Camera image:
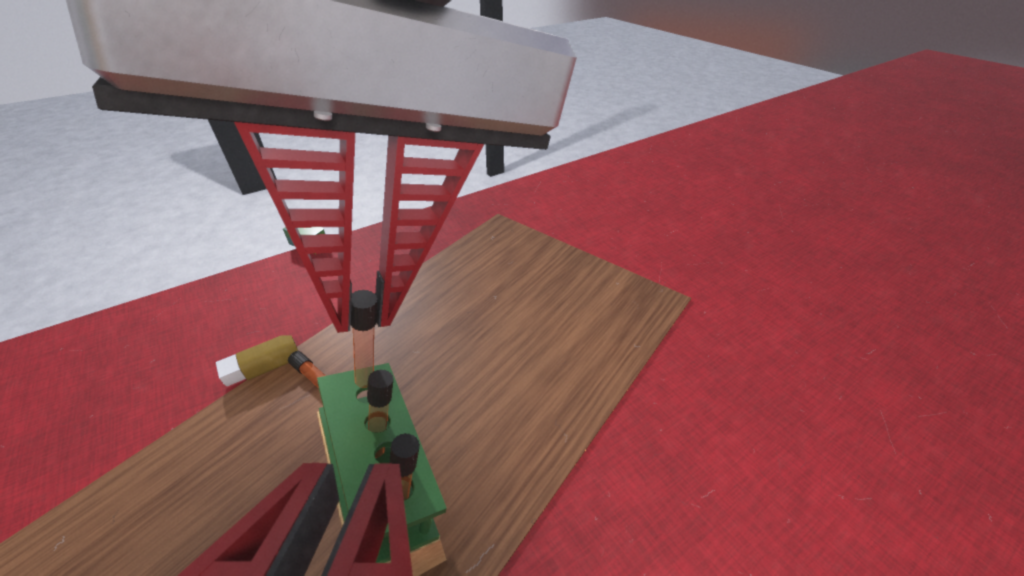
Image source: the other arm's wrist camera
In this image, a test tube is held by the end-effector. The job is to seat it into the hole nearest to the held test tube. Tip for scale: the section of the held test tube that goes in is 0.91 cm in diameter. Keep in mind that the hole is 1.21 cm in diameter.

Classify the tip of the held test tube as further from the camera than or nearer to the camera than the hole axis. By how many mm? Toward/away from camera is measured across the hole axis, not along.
Nearer, 4 mm
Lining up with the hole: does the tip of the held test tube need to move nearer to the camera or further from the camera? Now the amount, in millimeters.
Further, 4 mm
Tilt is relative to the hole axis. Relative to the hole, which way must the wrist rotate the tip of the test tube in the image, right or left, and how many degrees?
Left, 2 degrees
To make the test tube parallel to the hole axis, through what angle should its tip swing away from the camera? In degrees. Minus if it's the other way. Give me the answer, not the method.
-6
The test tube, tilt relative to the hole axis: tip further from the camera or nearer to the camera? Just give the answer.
Further
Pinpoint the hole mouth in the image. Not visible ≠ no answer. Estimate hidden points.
[368, 394]
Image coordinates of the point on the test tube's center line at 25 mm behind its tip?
[363, 348]
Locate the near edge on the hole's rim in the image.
[368, 403]
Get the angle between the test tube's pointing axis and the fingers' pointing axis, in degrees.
9°
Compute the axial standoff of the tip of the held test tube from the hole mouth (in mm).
15 mm
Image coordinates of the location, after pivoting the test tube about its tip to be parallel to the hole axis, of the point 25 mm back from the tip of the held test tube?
[365, 344]
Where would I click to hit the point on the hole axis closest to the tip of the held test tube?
[369, 374]
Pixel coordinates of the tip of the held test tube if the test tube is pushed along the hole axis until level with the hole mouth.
[363, 400]
